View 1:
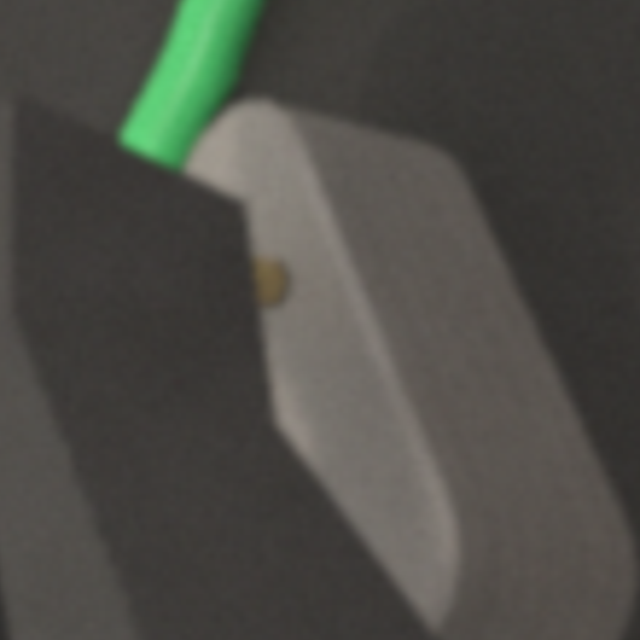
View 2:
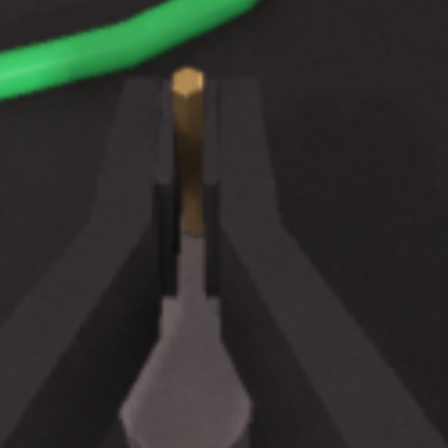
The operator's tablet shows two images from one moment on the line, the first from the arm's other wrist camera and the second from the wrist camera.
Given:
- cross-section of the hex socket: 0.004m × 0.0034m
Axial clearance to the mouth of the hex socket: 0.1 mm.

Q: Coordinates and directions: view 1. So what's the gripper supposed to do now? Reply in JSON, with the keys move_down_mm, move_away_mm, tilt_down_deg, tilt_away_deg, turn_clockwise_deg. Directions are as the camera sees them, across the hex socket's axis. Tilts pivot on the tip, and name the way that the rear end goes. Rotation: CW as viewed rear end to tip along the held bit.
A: {"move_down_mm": 0.0, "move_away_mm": 0.0, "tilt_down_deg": 0, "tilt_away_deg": 0, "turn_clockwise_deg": 0}
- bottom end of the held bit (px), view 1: [272, 283]
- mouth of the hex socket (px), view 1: [274, 284]
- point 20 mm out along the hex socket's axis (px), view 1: [49, 240]
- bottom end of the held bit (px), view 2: [196, 224]
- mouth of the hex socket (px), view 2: [196, 225]
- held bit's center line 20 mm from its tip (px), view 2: [191, 147]
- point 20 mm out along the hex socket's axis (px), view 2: [191, 148]
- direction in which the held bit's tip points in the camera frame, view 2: [0.00, 0.47, 0.88]
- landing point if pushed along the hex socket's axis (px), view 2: [196, 225]
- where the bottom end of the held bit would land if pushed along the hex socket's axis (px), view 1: [274, 283]

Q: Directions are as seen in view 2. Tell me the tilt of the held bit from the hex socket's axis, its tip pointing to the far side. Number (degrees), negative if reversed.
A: 0
